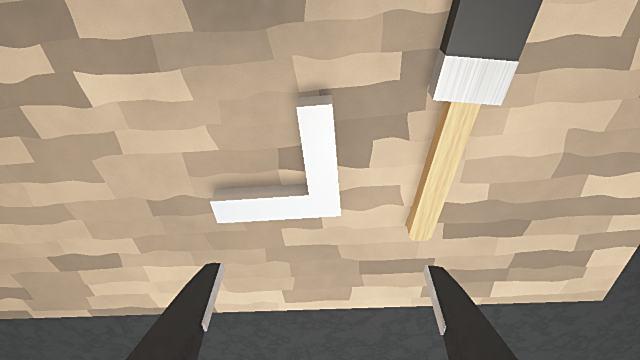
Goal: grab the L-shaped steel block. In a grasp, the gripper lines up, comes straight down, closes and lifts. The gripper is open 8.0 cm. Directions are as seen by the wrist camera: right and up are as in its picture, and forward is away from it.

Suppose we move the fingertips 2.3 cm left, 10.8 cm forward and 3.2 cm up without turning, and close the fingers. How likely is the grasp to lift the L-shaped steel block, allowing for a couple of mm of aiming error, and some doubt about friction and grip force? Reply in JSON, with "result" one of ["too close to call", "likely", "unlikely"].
{"result": "likely"}

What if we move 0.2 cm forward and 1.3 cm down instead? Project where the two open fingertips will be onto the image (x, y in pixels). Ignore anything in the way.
(225, 297) and (422, 300)

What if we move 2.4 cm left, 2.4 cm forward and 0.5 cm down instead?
(187, 263) and (356, 265)

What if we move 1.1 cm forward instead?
(231, 259) and (416, 261)
